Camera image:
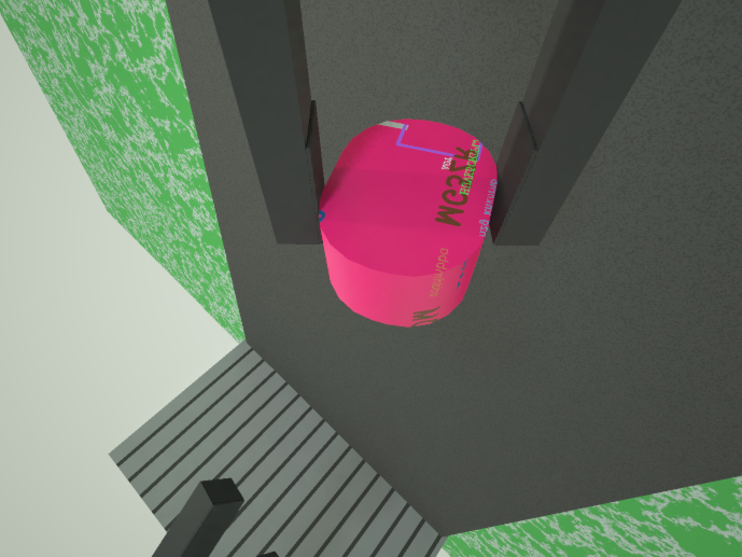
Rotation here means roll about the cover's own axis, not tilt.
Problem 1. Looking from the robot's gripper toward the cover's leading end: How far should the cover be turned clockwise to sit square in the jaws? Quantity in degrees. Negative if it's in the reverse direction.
-18
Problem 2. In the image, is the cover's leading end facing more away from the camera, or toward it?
Away
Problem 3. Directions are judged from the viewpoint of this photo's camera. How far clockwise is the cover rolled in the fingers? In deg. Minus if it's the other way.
18
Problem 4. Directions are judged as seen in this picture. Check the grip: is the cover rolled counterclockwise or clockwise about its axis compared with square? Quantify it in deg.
Clockwise, 18°
